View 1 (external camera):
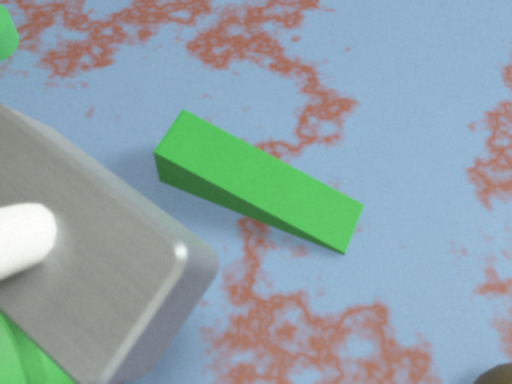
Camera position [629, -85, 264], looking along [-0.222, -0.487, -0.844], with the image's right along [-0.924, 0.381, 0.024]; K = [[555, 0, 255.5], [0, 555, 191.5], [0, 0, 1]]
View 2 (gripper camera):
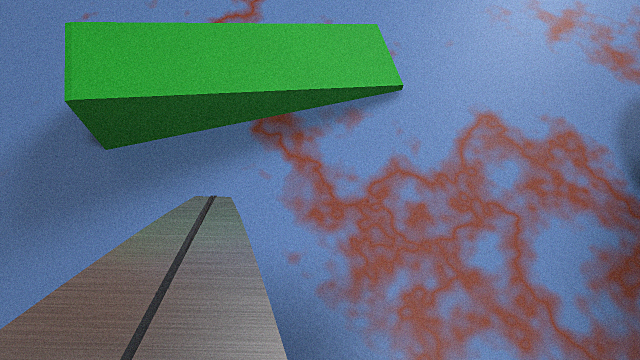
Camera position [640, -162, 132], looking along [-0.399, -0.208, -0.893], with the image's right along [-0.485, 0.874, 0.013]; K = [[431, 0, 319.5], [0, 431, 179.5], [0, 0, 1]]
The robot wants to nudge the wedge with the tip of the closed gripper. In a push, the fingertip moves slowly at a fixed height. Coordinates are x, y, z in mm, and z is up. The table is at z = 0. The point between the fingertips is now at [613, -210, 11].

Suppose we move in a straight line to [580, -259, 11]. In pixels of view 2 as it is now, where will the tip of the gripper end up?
[158, 80]

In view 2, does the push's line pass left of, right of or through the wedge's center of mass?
Left of it

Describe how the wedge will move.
It slides, and turns clockwise by about 20° (seen from above).
